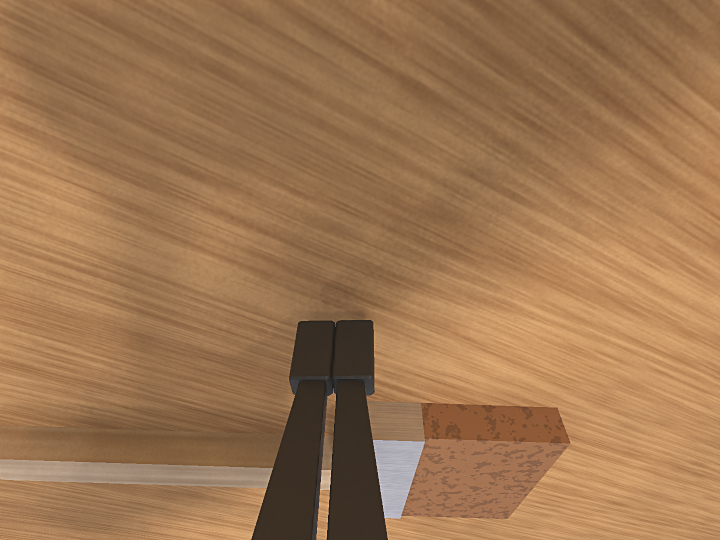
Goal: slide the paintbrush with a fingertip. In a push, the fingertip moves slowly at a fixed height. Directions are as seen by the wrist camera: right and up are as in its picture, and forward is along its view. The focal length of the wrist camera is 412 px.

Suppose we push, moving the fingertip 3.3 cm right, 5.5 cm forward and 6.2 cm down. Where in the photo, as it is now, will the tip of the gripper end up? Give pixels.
[431, 469]

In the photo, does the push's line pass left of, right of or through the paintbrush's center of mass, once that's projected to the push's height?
Right of it

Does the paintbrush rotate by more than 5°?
Yes.
